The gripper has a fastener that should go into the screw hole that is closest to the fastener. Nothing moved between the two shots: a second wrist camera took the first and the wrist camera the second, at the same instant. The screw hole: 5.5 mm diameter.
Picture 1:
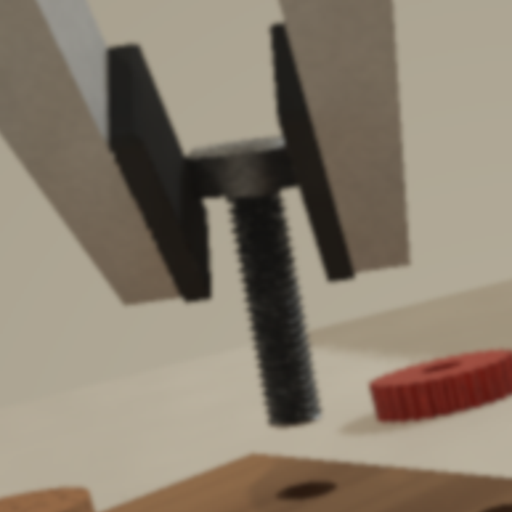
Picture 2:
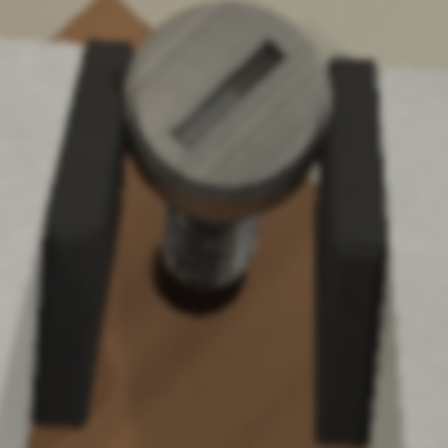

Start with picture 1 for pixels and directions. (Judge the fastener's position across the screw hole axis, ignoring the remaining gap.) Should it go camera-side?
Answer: No.
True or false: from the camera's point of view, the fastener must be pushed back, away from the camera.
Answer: True
